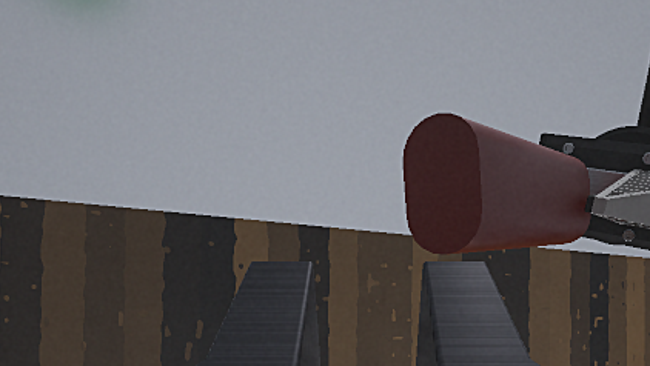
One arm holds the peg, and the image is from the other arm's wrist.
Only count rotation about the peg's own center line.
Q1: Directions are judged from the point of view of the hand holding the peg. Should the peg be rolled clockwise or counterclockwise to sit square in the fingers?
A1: counterclockwise
